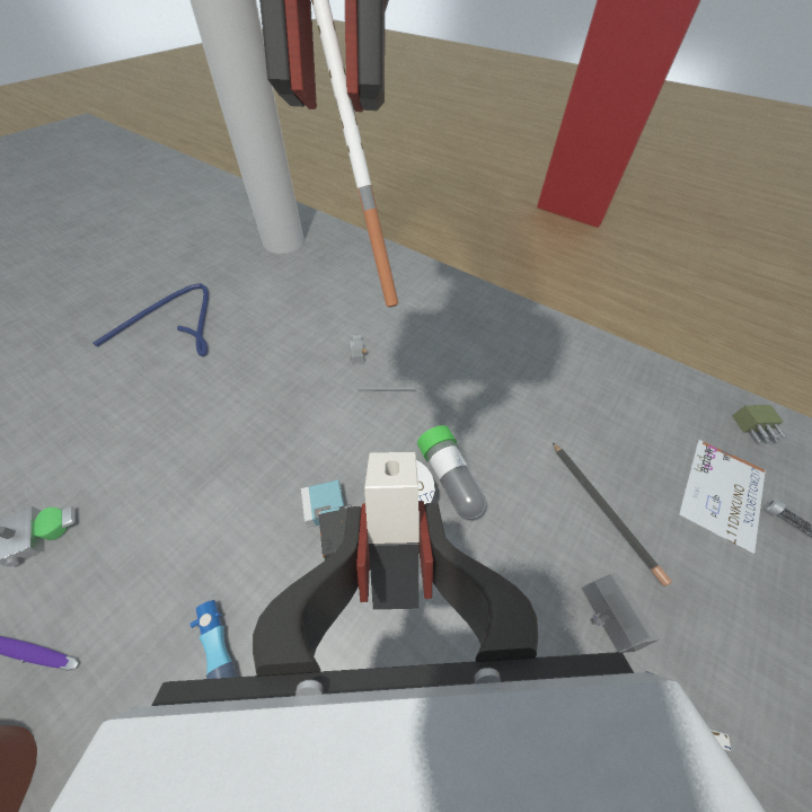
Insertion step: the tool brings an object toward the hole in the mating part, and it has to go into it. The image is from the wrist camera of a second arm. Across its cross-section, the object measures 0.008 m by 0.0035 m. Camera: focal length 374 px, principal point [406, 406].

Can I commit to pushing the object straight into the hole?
Not yet. Tilt the object's rear end 12 degrees right, pivoting on its leading end. Roll it 4 degrees clockwise, as seen from its rear end. Move the object 2 mm left and 1 mm toward the camera. Then guide it straight in.
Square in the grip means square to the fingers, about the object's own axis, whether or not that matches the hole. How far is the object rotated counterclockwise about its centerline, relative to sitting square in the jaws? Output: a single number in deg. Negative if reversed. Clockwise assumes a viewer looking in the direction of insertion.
+4
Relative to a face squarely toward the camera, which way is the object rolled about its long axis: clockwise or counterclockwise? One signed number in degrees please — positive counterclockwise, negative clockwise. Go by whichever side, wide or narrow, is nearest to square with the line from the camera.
+1
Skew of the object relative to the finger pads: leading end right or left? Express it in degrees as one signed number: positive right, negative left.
+15
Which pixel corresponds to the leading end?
[392, 305]
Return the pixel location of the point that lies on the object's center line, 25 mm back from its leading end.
[368, 204]
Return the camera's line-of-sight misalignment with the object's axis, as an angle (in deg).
83 degrees
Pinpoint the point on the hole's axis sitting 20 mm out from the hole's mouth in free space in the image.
[390, 411]
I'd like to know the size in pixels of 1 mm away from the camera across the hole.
1.7
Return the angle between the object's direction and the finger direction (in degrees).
16 degrees
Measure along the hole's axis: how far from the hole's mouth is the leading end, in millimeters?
51 mm
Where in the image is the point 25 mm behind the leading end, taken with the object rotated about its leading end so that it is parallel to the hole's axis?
[389, 201]
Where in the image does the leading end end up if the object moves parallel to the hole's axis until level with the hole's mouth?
[397, 466]
